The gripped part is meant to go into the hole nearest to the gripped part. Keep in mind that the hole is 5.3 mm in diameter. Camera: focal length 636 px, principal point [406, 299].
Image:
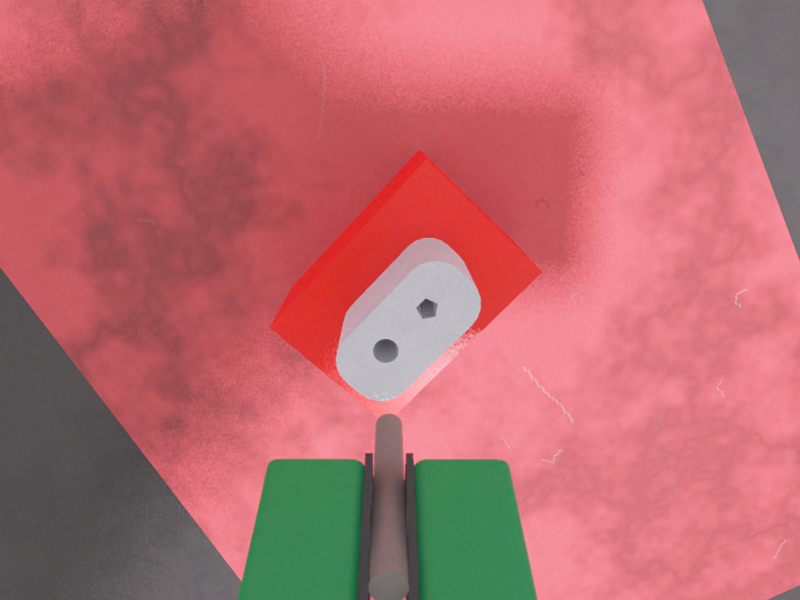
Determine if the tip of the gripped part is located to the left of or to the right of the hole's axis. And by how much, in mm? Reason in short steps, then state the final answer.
Tip at [388, 425], hole at [385, 351]
Gap along the axis ≈ 29.8 mm
Pushed straight in, it lands at [389, 355]
Its miss has a component of 3.3 px right
Scale that way ≈ 4.89 px/mm
Offset = 3.3 / 4.89 = 0.7 mm
So: 0.7 mm right
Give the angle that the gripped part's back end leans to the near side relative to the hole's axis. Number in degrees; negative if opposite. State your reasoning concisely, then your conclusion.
Tip at [388, 425]
30 mm back along its center line: [388, 550]
If it were straight, that would be at [388, 550]
The difference has a component of 0.0 px to the far side
At about 7.36 px/mm, that's 0.0 / 7.36 = 0.0 mm
Its back end leans asin(0.0 / 30) = 0° that way
So: 0
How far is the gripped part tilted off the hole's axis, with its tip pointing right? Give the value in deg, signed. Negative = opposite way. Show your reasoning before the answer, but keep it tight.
Tip at [388, 425]
30 mm back along its center line: [388, 550]
If it were straight, that would be at [388, 550]
The difference has a component of 0.0 px left
At about 8.73 px/mm, that's 0.0 / 8.73 = 0.0 mm
Its back end leans asin(0.0 / 30) = 0° that way
So: 0
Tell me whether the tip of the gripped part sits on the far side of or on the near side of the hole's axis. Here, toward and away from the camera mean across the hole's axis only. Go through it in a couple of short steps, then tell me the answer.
Tip at [388, 425], hole at [385, 351]
Gap along the axis ≈ 29.8 mm
Pushed straight in, it lands at [389, 355]
Its miss has a component of 4.7 px to the far side
Scale that way ≈ 4.56 px/mm
Offset = 4.7 / 4.56 = 1.0 mm
So: far side
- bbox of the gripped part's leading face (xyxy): [375, 413, 402, 437]
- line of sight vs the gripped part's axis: 28°
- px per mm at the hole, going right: 4.9
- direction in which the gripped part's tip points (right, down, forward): [-0.03, -0.29, 0.96]
